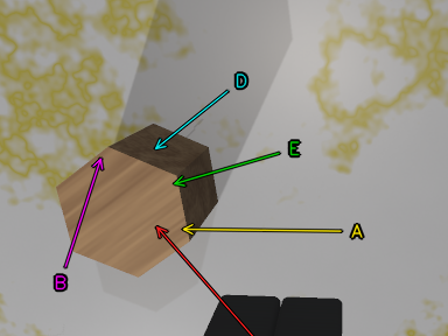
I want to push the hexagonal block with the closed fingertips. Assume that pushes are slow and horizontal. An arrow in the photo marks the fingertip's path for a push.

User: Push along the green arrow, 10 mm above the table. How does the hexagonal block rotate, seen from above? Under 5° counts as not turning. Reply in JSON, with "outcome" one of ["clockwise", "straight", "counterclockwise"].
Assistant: {"outcome": "straight"}
